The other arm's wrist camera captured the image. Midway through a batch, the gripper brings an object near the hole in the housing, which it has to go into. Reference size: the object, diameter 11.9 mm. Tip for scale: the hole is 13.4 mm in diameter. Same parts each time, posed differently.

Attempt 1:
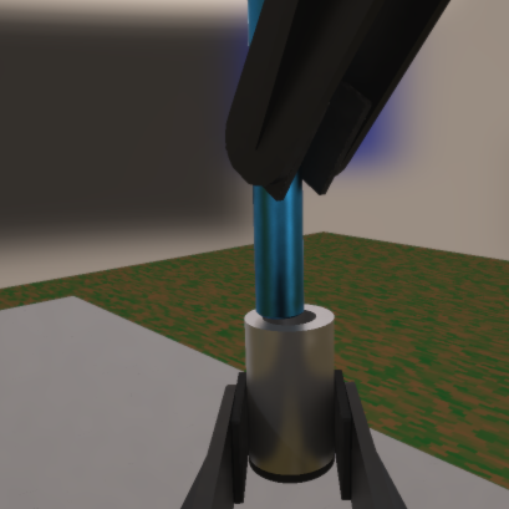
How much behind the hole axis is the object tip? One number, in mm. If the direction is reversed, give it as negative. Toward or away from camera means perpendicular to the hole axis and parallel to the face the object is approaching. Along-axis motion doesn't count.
-1.4
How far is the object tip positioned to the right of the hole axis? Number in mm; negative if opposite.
-2.3
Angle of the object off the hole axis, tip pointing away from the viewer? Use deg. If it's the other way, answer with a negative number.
0
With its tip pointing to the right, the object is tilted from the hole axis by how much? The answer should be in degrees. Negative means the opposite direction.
0

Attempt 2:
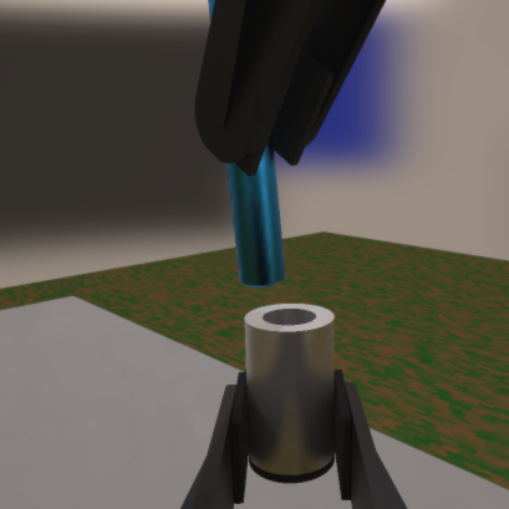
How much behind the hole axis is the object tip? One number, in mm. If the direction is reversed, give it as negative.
7.3
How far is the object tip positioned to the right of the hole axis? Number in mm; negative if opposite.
-6.5
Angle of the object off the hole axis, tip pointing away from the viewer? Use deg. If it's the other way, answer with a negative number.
5
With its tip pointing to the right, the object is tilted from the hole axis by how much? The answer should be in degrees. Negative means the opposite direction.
4

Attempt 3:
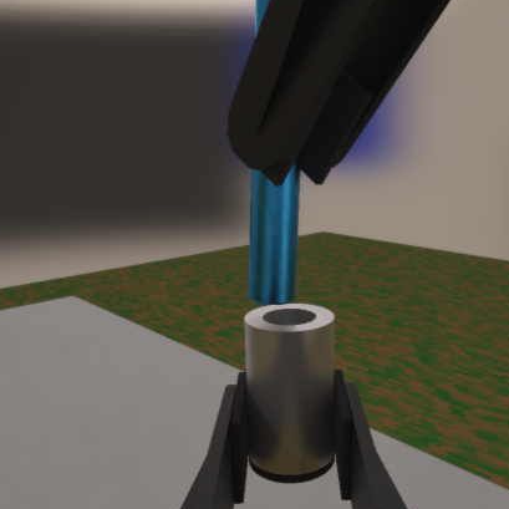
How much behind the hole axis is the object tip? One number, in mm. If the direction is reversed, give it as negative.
1.0
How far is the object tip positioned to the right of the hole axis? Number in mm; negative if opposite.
-4.3
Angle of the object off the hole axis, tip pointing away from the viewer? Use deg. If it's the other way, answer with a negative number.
-3
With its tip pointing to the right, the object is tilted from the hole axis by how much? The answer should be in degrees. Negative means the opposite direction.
-3

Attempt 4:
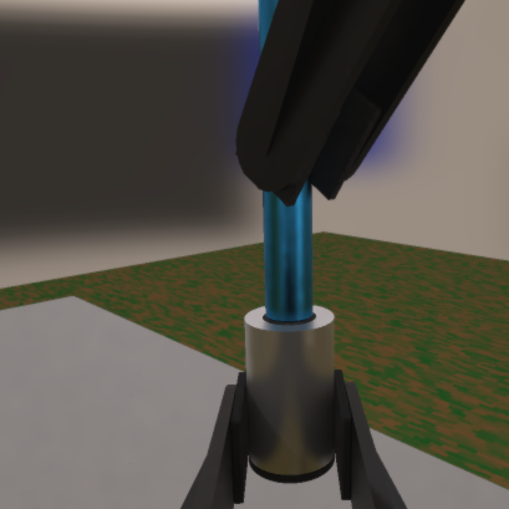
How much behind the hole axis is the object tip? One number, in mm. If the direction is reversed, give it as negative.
0.0
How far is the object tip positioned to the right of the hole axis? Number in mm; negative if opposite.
0.0
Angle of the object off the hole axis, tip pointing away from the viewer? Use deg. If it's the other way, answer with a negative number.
0
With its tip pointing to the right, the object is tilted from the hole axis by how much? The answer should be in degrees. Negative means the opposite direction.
0

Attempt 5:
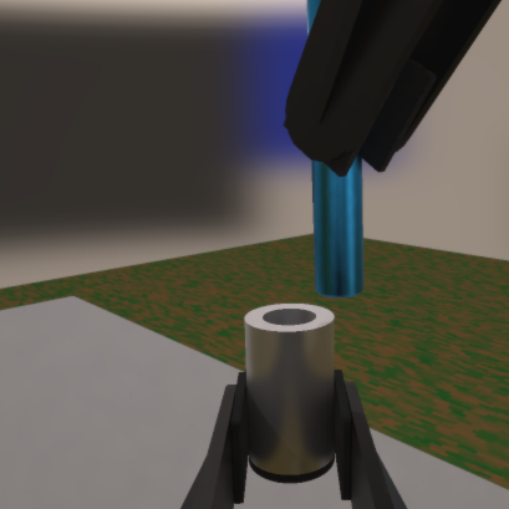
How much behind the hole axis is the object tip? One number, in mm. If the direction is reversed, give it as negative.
-1.6
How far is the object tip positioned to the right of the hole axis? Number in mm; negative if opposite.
12.4
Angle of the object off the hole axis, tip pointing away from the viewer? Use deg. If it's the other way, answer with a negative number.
1
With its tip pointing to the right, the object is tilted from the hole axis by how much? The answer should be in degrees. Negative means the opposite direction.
1

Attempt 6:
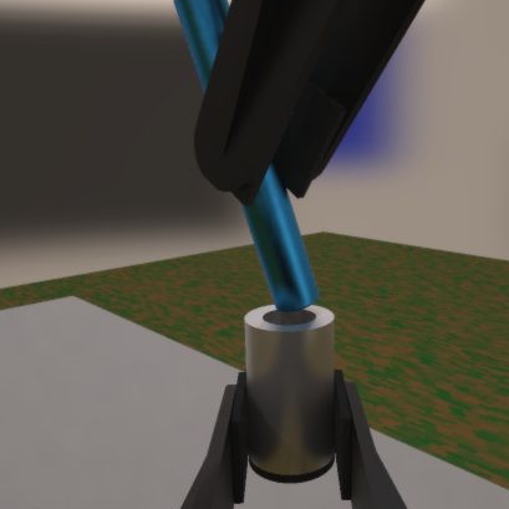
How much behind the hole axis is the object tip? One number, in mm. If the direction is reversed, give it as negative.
6.0
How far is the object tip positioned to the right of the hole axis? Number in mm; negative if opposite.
2.3
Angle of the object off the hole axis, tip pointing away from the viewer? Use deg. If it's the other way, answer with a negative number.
4
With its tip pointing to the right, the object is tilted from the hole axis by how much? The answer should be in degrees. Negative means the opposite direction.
16

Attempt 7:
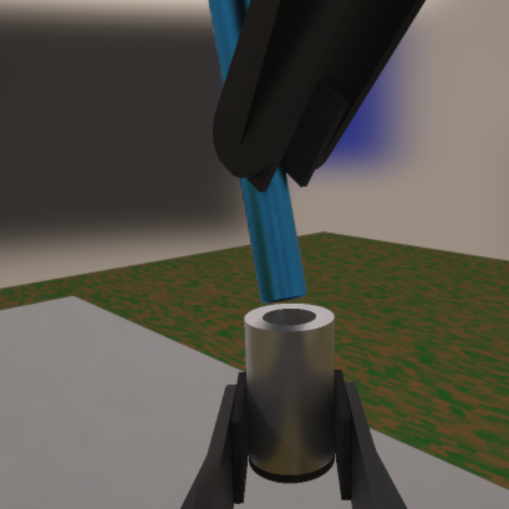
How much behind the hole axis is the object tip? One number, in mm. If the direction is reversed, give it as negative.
2.2
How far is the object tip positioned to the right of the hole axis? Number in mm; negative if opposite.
-1.2
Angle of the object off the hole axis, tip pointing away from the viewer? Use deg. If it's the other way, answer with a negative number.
-12
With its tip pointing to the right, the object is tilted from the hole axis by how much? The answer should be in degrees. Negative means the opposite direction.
9

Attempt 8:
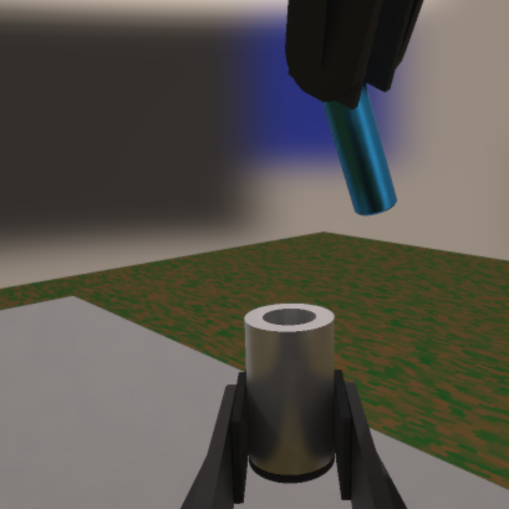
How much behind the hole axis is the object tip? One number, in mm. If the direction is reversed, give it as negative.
18.6
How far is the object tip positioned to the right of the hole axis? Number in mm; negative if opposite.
22.5
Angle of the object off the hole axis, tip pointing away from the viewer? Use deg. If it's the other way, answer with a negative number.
11
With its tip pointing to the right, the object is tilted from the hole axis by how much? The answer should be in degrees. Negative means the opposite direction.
16
